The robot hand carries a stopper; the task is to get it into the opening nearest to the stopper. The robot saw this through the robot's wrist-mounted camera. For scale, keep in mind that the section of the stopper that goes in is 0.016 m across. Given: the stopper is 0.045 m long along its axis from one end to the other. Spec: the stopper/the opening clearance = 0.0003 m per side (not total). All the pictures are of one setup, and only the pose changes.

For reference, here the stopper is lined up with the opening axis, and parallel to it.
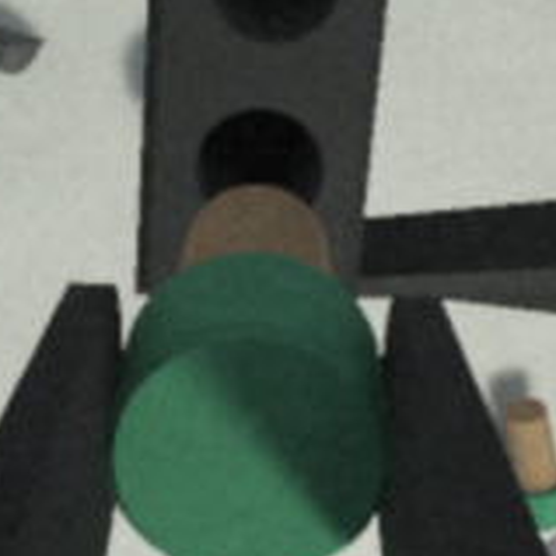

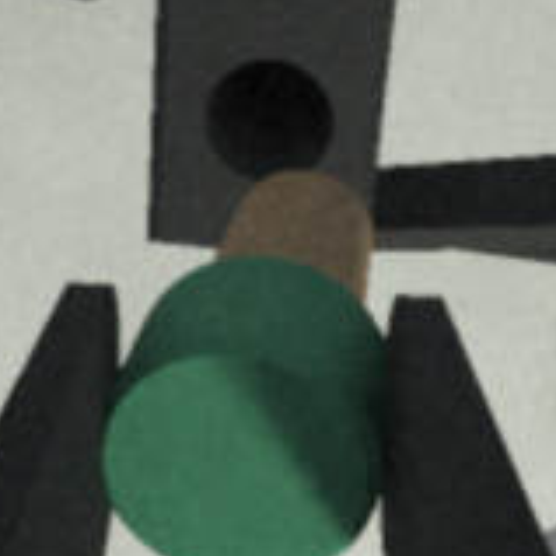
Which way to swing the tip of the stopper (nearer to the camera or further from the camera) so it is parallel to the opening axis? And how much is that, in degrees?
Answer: 1° further
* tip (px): (302, 236)
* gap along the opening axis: 2.96 cm
